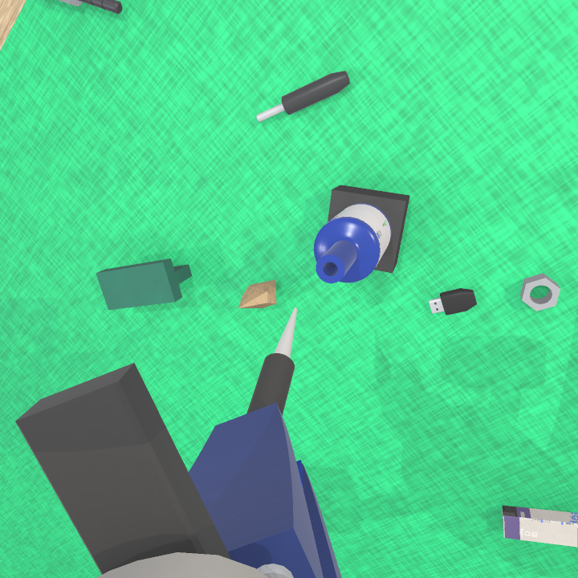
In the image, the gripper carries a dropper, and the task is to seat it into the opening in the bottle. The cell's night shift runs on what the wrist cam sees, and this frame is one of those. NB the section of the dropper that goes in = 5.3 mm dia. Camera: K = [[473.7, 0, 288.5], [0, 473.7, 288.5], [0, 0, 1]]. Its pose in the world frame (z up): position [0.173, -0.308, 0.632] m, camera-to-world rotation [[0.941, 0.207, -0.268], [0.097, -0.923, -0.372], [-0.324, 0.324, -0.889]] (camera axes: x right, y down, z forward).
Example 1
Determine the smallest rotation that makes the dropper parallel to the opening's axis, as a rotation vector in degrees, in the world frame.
[-18, -8, 0]
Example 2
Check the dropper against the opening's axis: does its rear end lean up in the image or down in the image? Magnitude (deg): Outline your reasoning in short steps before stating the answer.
Tip at [295, 308]
30 mm back along its center line: [274, 379]
If it were straight, that would be at [260, 349]
The difference has a component of 31.1 px down in the image
At about 3.28 px/mm, that's 31.1 / 3.28 = 9.5 mm
Its rear end leans asin(9.5 / 30) = 18° that way, so its tip points up in the image
Answer: Down, 18°
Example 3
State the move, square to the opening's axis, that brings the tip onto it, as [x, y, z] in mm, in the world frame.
[0.6, 0.8, 0.0]
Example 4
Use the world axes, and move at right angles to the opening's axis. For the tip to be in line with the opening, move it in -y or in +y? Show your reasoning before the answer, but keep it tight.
Move right ≈ 0.6 mm, along [0.99, 0.10, 0.00]
Move down in the image ≈ -0.7 mm, along [0.10, -0.99, 0.00]
y: 0.6 × 0.1 + -0.7 × -0.99 = 0.8 mm
Answer: +y
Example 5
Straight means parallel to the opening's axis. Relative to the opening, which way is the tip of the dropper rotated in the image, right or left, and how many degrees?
Left, 6 degrees
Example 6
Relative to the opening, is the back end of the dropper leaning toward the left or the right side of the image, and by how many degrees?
Toward the right side, 6 degrees
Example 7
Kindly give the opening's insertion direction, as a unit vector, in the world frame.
[0.00, 0.00, -1.00]
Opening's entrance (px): [330, 269]
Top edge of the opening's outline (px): [330, 262]
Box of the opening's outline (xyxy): [323, 262, 337, 276]
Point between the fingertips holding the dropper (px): [262, 450]
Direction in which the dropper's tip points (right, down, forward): [0.20, -0.61, 0.76]
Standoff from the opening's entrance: 42.5 mm
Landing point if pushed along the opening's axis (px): [328, 270]
